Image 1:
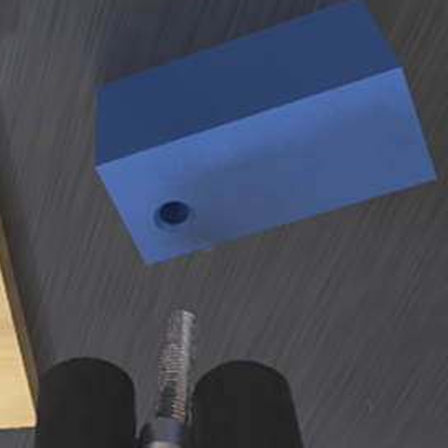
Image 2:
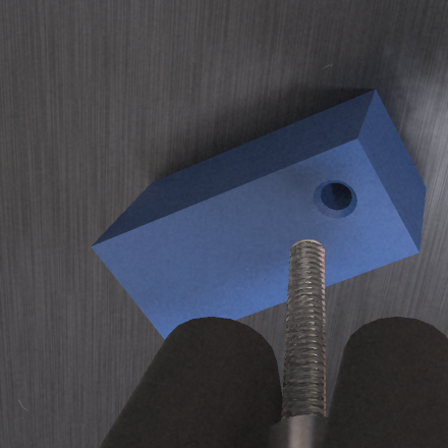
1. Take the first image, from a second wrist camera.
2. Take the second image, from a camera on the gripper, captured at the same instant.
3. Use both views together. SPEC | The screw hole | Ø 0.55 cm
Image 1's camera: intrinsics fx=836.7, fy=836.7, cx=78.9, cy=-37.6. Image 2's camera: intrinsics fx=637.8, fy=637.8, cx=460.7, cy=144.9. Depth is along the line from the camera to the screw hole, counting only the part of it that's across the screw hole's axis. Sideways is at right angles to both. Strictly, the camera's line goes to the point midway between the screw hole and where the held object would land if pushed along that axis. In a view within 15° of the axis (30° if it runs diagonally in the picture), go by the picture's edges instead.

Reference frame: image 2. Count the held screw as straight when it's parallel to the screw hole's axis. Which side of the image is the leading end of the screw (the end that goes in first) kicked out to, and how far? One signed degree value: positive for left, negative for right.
15°

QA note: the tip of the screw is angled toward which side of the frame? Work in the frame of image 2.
Left

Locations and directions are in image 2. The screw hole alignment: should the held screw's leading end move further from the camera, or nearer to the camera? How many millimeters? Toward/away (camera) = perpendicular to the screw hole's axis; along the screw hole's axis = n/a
further, 3.0 mm

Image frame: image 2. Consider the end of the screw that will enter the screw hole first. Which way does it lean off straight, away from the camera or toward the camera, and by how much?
Toward the camera, 11°

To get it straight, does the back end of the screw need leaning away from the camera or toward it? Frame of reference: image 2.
Toward the camera
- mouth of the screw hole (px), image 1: (174, 217)
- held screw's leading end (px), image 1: (183, 323)
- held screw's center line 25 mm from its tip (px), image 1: (169, 434)
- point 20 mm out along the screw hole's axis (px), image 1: (183, 305)
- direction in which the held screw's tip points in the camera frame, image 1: [0.19, -0.16, 0.97]
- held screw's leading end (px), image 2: (307, 249)
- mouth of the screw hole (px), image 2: (335, 199)
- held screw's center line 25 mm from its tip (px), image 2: (303, 417)
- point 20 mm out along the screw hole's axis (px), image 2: (310, 266)
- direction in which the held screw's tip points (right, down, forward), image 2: [-0.17, -0.63, 0.75]
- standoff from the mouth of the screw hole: 20.5 mm
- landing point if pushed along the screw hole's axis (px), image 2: (333, 182)
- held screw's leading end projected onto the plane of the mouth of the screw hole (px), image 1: (173, 231)
